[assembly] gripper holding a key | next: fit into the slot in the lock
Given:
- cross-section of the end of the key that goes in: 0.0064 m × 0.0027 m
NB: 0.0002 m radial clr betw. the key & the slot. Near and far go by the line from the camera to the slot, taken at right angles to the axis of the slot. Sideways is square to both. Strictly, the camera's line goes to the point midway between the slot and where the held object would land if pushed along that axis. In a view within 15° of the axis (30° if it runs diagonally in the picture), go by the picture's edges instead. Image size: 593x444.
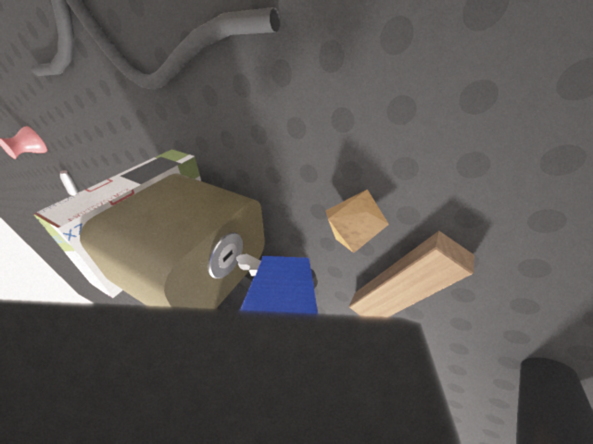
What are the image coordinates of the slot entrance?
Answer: (227, 255)
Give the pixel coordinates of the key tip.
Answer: (238, 258)
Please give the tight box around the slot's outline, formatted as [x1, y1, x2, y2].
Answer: [222, 249, 233, 262]
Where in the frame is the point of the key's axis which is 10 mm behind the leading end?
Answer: (250, 264)
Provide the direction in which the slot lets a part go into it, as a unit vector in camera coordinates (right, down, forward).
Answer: [-0.88, -0.31, 0.36]
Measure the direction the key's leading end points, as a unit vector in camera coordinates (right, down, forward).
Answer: [-0.64, -0.15, 0.75]
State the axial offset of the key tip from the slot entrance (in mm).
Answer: 7.8 mm
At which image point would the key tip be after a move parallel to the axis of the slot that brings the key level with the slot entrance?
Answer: (225, 252)
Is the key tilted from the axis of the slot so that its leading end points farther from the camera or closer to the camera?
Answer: farther
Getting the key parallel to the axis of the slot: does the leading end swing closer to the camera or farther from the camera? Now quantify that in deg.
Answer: closer, 28°
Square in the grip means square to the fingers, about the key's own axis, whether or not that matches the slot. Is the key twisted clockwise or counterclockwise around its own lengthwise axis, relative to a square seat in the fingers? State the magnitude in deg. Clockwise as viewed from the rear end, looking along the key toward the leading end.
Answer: Can't tell exactly from this view: probably between 21° clockwise and 11° counterclockwise. A closer look or another angle would help.
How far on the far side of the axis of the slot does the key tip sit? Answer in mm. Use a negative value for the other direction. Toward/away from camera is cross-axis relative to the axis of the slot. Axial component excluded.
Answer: -3.2
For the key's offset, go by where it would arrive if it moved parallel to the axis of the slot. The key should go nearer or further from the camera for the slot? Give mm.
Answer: Further, 3.2 mm.
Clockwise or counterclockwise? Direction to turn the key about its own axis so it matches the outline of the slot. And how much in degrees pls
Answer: Can't tell exactly from this view: somewhere between 12° clockwise and 20° counterclockwise. A closer look or another angle would help.
